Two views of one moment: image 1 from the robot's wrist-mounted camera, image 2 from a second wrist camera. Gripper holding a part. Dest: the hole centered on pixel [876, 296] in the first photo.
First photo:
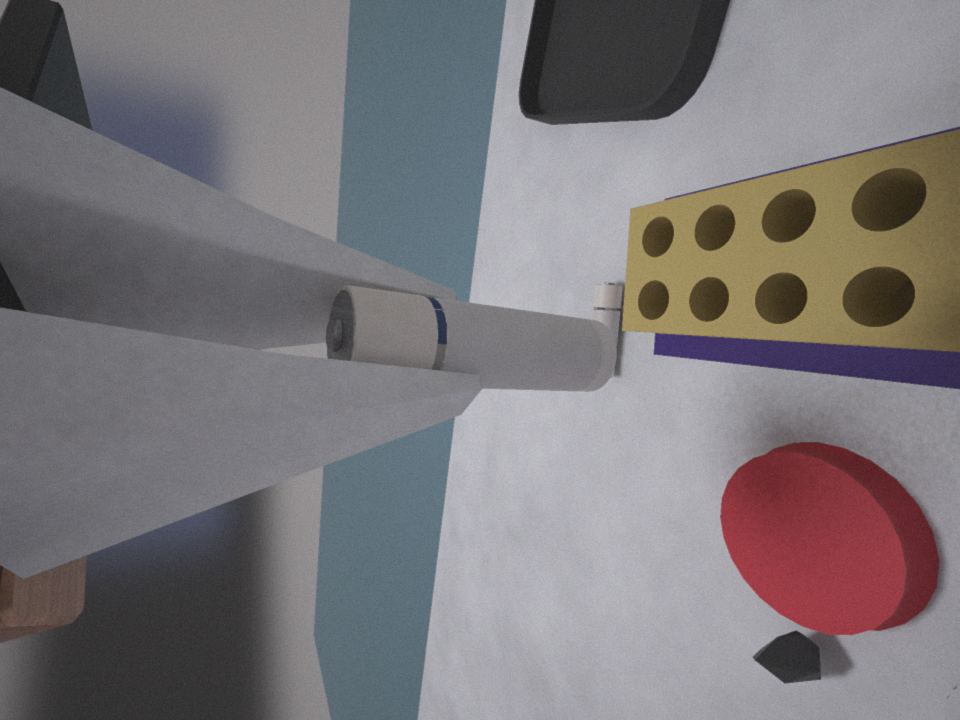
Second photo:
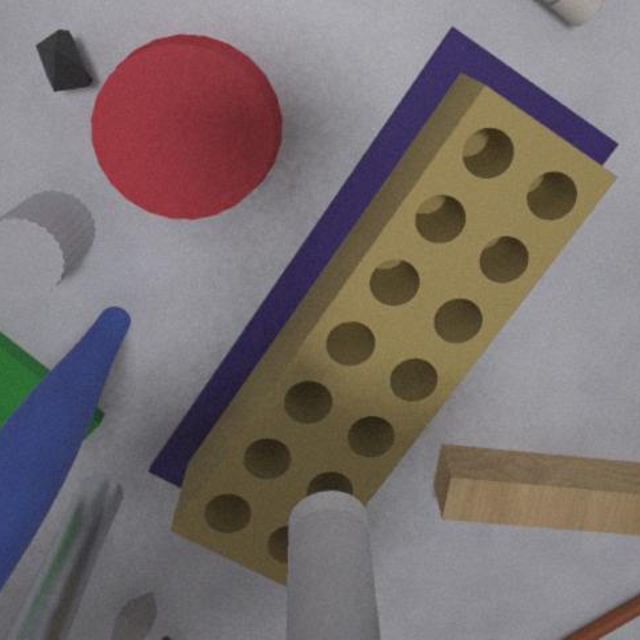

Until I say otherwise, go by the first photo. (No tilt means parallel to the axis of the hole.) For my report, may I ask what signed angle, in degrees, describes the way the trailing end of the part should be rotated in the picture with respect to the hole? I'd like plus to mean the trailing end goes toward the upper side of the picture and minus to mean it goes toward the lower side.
-3.9°
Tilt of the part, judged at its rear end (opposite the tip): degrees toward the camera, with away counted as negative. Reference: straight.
3.9°
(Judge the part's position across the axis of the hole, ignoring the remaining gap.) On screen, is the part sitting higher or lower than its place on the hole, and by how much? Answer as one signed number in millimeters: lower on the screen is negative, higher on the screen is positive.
-17 mm
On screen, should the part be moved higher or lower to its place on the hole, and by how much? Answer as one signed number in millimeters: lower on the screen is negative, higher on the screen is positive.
+17 mm
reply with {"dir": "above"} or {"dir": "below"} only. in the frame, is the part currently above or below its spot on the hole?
{"dir": "below"}
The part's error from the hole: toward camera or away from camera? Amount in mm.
Away from camera, 8 mm.
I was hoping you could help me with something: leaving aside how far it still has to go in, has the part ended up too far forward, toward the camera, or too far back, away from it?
back
